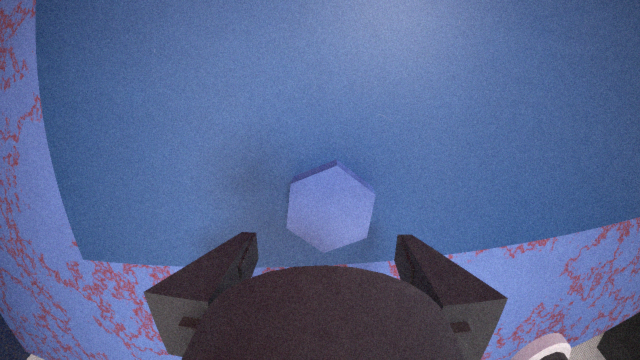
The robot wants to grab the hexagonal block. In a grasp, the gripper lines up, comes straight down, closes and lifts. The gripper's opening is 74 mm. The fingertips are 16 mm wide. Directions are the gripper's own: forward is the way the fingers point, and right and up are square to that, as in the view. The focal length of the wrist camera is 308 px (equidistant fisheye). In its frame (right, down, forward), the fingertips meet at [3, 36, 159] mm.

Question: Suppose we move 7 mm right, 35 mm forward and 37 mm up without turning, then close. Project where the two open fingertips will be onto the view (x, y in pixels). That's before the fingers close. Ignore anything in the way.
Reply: [276, 162] and [400, 164]

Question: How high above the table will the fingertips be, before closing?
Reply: 10 mm

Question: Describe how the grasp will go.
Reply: A finger catches its edge, and pushes it aside.

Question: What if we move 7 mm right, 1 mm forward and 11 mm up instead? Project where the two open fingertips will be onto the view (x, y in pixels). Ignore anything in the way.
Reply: [268, 227] and [409, 228]

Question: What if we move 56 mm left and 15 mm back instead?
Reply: [154, 252] and [286, 262]

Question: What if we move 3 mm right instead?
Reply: [263, 245] and [401, 247]

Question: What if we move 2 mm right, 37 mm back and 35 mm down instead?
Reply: [253, 340] and [402, 342]

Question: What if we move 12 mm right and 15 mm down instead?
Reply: [280, 269] and [412, 269]
